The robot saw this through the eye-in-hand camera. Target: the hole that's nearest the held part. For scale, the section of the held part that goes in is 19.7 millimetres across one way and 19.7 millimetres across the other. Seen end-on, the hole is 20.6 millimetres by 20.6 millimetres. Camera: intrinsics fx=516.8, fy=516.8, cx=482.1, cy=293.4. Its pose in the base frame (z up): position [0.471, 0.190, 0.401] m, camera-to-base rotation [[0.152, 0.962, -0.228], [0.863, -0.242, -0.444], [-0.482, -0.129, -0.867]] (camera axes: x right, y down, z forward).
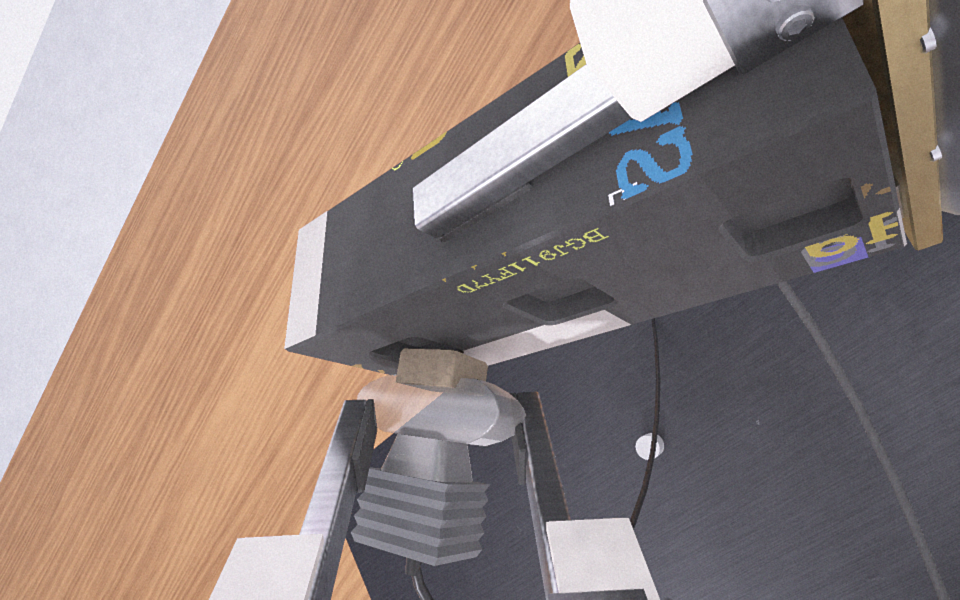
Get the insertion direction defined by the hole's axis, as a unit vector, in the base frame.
[-0.98, 0.00, -0.22]
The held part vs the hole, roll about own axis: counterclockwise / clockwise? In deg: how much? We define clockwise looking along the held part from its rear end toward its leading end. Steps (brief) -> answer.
Across its leading end, its midline runs from (420, 355) to (472, 357)
Matched to the hole, that would run from (424, 356) to (468, 355)
So it's rolled about 10° clockwise
Final answer: Clockwise, 10 deg
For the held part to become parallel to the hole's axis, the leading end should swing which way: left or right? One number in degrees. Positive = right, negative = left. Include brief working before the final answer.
Leading end at (445, 356)
50 mm back along its center line: (417, 540)
If it were straight, that would be at (448, 544)
The difference has a component of 30.8 px left
At about 3.85 px/mm, that's 30.8 / 3.85 = 8.0 mm
Its rear end leans asin(8.0 / 50) = 9° that way, so its leading end points right
Final answer: -9
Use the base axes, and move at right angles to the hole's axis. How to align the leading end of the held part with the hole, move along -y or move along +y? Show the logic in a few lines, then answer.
Move right ≈ -8.6 mm, along [0.13, 0.81, -0.57]
Move farther from the camera ≈ 4.7 mm, along [0.18, -0.58, -0.79]
y: -8.6 × 0.81 + 4.7 × -0.58 = -9.7 mm
Final answer: -y
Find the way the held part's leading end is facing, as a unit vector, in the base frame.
[-0.96, 0.22, -0.18]
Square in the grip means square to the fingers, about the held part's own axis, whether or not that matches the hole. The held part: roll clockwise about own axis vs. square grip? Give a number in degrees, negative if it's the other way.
-33
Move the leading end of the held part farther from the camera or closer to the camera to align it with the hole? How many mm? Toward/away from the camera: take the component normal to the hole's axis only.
Farther, 4.7 mm
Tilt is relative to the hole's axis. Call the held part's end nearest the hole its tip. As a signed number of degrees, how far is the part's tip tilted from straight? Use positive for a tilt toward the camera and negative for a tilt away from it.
+10°
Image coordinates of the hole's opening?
(416, 353)
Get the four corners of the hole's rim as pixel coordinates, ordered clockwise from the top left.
(367, 353), (414, 336), (464, 352), (418, 366)
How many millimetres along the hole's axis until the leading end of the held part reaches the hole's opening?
2.5 mm
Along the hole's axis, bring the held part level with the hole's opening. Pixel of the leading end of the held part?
(445, 347)
